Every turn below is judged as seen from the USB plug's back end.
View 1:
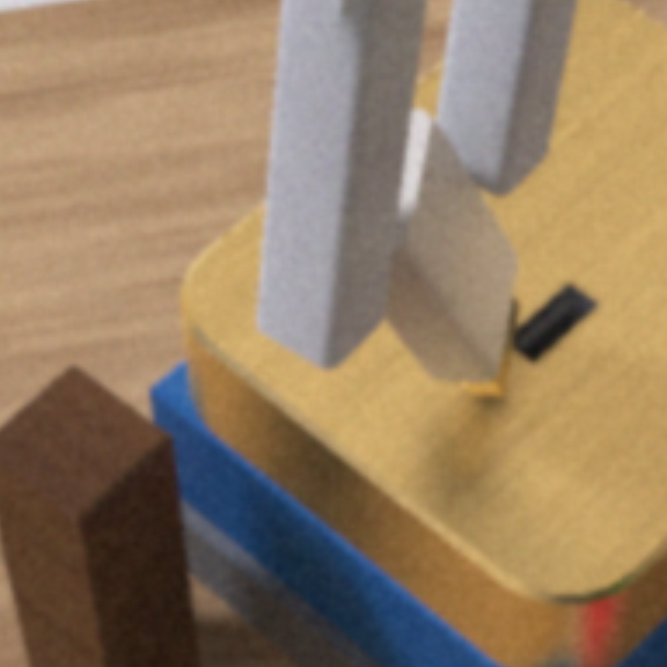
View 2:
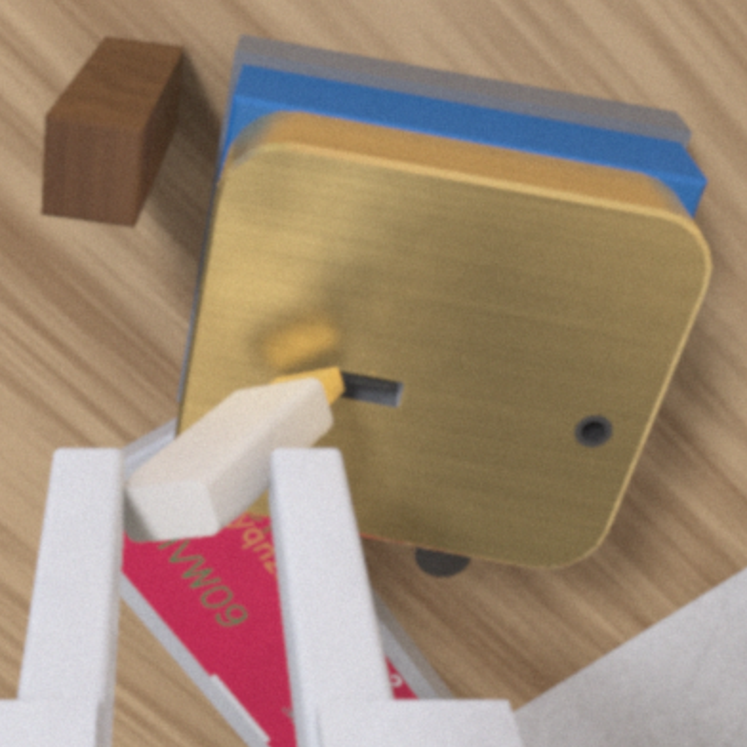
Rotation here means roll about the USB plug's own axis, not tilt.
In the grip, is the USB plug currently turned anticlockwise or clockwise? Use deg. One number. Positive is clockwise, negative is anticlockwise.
-21
